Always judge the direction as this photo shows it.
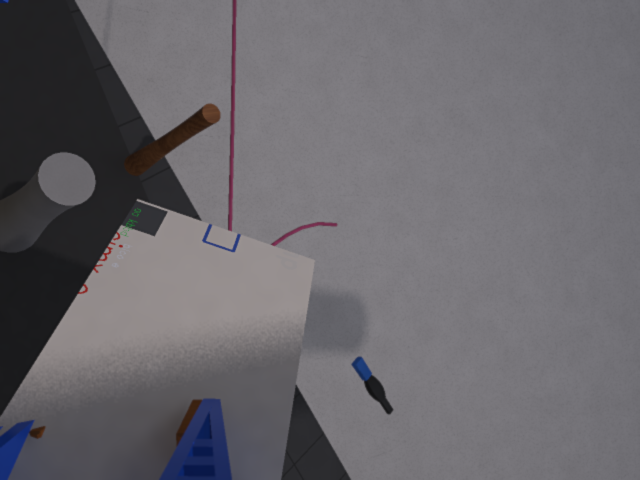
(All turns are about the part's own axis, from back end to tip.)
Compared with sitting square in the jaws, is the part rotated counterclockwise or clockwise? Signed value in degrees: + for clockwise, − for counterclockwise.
20
